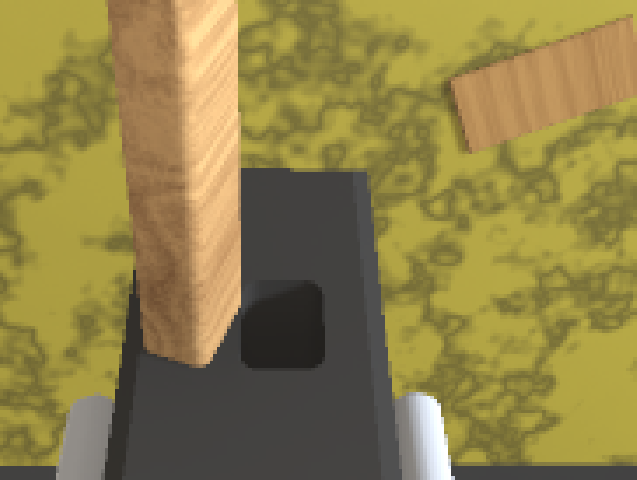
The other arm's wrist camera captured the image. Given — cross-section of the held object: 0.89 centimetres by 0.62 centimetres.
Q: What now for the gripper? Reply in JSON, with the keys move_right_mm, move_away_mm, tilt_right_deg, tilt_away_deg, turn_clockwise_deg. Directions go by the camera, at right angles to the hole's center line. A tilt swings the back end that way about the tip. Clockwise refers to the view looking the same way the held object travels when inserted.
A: {"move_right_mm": 7.8, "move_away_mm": -0.5, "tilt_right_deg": 0, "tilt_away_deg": 0, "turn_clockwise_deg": -21}

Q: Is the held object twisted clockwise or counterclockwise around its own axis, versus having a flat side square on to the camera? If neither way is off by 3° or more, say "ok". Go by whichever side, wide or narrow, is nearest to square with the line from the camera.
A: clockwise
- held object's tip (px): [194, 321]
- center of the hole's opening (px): [282, 323]
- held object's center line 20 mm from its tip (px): [183, 148]
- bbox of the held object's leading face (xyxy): [139, 276, 245, 369]
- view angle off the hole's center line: 40°
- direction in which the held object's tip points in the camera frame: [-0.03, 0.79, 0.61]
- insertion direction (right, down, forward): [-0.03, 0.79, 0.61]

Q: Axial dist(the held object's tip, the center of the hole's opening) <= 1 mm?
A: yes
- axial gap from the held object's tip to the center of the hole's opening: 0.1 mm
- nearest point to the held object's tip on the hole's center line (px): [282, 322]
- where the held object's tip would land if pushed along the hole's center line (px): [194, 322]
